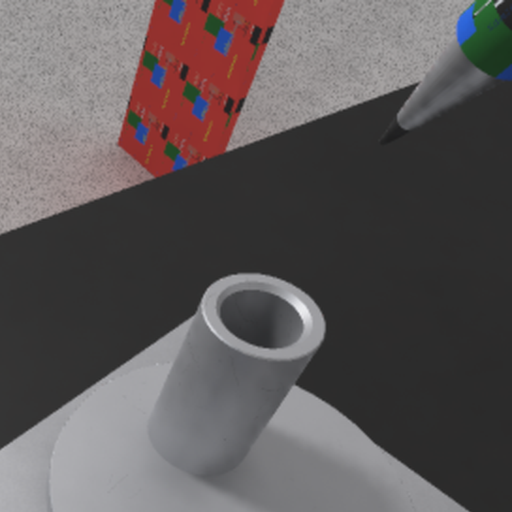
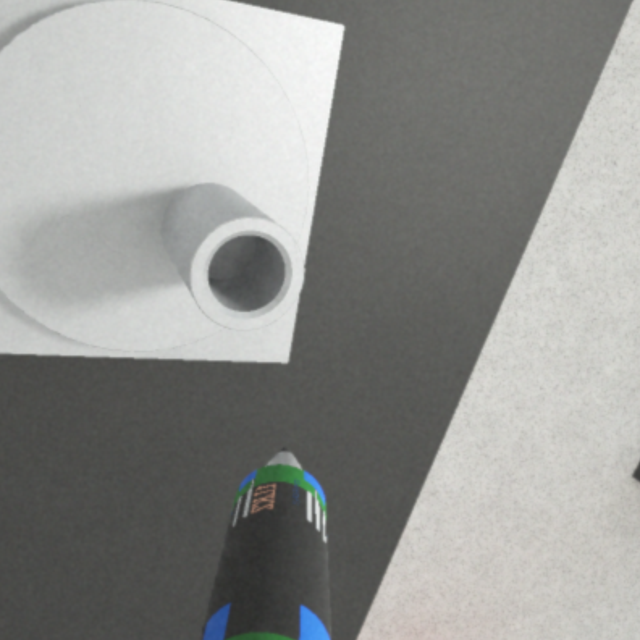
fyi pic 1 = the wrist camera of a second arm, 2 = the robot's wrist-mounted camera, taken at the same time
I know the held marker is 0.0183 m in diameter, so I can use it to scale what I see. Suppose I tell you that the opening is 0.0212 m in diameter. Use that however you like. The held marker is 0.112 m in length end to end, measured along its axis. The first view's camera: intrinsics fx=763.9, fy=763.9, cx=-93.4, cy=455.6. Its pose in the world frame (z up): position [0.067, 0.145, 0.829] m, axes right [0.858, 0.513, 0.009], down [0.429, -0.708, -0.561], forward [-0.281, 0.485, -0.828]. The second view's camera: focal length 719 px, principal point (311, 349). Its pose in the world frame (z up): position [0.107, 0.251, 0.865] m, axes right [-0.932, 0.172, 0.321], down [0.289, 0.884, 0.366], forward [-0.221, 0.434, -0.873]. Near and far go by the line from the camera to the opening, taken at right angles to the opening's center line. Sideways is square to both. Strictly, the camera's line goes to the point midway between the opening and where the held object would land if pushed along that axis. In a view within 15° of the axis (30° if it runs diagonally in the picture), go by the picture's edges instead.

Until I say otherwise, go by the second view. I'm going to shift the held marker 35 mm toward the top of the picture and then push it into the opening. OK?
Not yet. Tilt the held marker's tail end 18.4 deg to the right and 10.3 deg toward the bottom of the picture, pivoting on its leading end. Then make that move, and guide it straight in.

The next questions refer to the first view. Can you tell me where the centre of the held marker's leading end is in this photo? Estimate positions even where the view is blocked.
(382, 142)

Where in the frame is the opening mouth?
(263, 314)

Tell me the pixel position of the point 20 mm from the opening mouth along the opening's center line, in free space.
(297, 253)

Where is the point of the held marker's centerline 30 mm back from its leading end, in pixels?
(488, 49)

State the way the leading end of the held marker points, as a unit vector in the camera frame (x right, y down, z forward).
[-0.13, 0.24, 0.96]

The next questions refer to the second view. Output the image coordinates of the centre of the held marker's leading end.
(285, 450)

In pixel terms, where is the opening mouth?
(248, 275)

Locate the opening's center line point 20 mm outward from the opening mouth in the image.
(269, 298)

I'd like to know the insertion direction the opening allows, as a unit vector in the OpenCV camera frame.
[-0.32, -0.37, 0.87]

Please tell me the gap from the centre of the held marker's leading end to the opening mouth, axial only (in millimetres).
32 mm

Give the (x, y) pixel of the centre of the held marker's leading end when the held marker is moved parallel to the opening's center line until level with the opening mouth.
(252, 394)

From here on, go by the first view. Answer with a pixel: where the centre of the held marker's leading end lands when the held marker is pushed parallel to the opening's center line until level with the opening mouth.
(321, 246)
